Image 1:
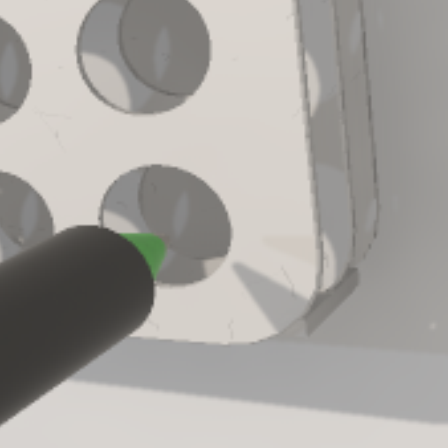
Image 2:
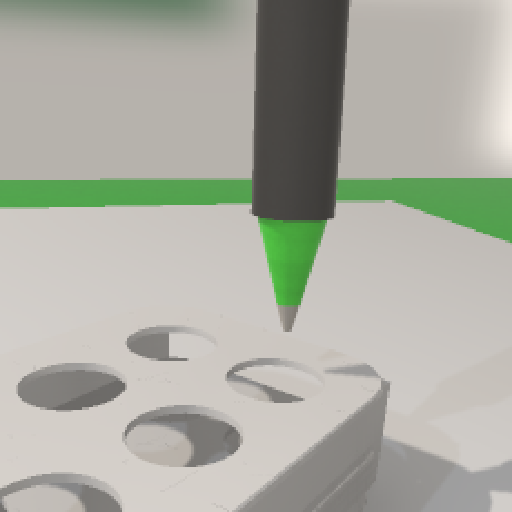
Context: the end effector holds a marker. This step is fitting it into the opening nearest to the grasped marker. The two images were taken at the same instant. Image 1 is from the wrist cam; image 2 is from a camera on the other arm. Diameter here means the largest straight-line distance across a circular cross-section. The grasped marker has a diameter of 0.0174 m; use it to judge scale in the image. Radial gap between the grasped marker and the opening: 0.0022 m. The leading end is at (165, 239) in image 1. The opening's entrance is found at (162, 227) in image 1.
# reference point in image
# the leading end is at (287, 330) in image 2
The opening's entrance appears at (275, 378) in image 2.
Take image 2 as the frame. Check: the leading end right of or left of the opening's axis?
Right
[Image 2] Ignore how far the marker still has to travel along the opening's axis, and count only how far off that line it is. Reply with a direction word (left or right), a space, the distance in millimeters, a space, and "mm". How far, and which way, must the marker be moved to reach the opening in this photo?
left 1.7 mm
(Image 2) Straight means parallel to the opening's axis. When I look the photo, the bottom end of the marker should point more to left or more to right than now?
left
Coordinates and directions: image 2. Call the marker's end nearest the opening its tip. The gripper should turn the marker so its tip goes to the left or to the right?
So the tip goes to the left.
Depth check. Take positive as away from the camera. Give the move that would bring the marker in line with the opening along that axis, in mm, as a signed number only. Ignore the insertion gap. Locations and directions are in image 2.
-4.5
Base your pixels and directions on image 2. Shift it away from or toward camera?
Toward
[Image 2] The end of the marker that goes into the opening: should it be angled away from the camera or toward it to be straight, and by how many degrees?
Away from the camera, 2°
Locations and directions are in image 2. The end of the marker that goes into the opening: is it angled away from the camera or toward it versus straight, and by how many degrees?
Toward the camera, 2°
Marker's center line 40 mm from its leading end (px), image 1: (46, 311)
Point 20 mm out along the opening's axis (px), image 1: (108, 262)
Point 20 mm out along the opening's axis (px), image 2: (281, 292)
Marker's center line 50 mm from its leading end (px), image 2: (299, 89)
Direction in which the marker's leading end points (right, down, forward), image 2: [-0.04, 0.94, 0.34]
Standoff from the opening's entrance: 9.8 mm
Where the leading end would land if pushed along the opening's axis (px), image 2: (283, 370)
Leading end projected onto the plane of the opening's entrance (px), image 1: (190, 222)
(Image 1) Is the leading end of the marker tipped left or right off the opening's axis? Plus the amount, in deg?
0 degrees
